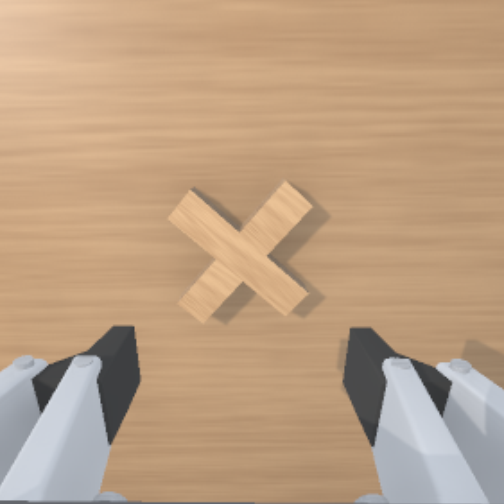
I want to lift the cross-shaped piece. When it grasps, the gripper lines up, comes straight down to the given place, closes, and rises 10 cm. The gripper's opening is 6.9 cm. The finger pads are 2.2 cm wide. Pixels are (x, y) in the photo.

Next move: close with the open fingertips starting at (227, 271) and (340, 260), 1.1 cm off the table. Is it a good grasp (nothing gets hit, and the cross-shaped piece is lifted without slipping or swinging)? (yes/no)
no
